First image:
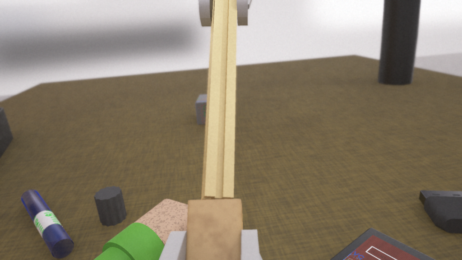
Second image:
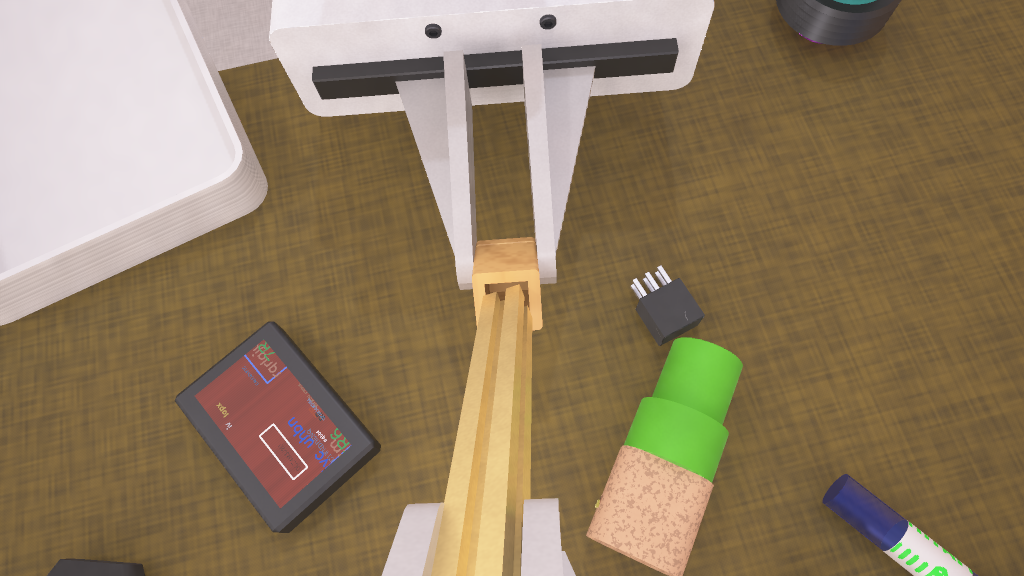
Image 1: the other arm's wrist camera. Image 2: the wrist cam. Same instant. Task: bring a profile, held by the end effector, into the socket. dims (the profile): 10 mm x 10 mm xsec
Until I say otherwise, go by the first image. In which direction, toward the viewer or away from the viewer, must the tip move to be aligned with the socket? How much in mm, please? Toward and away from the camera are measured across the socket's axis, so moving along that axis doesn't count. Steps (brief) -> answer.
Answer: The first image: tip at (216, 198), socket at (216, 204)
The second image: tip at (507, 306), socket at (507, 302)
Let g be the gap along the axis, d the offset away from the first image's camera, and s the offset to the right in the first image
s ≈ 0.0 mm
In the first image it looks 1.9 mm out along the axis: 0.98 g - 0.18 d = 1.9
In the second image it looks 1.2 mm out along the axis: 0.42 g + 0.89 d + 0.16 s = 1.2
Solving: g = 2.0 mm, d = 0.4 mm
So: Toward, 0.4 mm
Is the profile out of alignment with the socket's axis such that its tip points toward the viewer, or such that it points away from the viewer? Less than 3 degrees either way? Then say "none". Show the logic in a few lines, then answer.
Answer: Tip at (216, 198)
50 mm back along its center line: (221, 76)
If it were straight, that would be at (217, 79)
The difference has a component of 2.7 px toward the viewer
At about 1.34 px/mm, that's 2.7 / 1.34 = 2.0 mm
Its tail end leans asin(2.0 / 50) = 2° that way, so its tip points away from the viewer
So: none
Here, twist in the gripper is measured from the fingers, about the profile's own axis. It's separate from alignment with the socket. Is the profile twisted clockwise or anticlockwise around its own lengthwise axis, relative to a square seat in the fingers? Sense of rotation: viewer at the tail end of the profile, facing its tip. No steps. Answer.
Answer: Anticlockwise
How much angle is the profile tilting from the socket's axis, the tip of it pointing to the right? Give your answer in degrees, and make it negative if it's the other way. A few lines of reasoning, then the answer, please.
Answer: Tip at (216, 198)
50 mm back along its center line: (221, 76)
If it were straight, that would be at (217, 79)
The difference has a component of 3.8 px to the right
At about 2.4 px/mm, that's 3.8 / 2.4 = 1.6 mm
Its tail end leans asin(1.6 / 50) = 2° that way, so its tip points to the left
So: -2
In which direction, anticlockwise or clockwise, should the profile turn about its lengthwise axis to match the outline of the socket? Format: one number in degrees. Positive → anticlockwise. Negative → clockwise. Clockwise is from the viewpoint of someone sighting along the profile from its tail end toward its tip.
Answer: -16
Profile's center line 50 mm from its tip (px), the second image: (498, 409)
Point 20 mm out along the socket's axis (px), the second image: (507, 337)
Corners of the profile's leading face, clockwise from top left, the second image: (483, 295), (519, 284), (532, 317), (496, 329)
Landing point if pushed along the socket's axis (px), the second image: (507, 303)
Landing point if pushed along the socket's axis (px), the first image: (216, 204)
